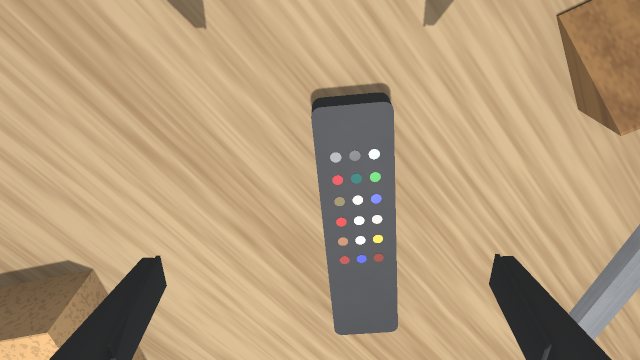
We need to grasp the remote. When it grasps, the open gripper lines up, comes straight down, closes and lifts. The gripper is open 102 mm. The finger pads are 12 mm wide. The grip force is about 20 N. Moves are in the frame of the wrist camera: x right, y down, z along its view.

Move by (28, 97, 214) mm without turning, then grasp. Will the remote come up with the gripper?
No

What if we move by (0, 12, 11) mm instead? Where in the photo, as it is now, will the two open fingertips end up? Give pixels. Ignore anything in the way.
(175, 298) and (479, 297)

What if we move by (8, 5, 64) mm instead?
(230, 252) and (454, 251)

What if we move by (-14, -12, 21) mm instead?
(146, 225) and (429, 224)

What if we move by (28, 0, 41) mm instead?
(268, 249) and (520, 248)
